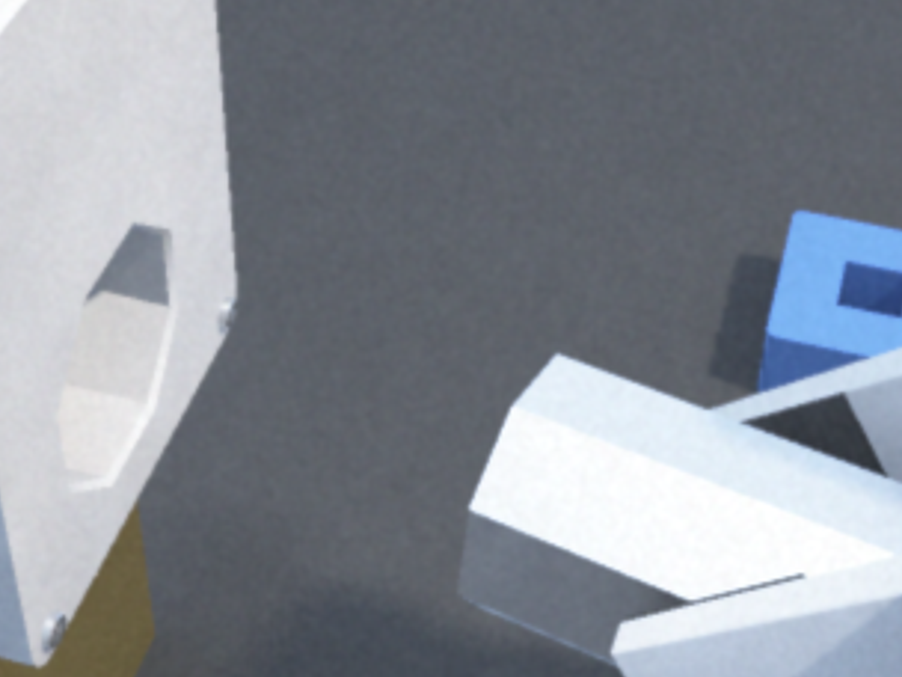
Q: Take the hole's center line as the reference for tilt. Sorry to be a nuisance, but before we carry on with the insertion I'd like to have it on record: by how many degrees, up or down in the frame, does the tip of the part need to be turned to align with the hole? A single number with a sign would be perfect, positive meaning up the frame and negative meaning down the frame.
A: -8°
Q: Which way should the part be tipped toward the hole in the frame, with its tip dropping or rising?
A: dropping
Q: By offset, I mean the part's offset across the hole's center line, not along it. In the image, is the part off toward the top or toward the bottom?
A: Bottom
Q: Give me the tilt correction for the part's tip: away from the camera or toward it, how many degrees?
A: Toward the camera, 7°
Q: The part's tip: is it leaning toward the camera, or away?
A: away
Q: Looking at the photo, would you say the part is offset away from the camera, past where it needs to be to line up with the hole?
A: Yes
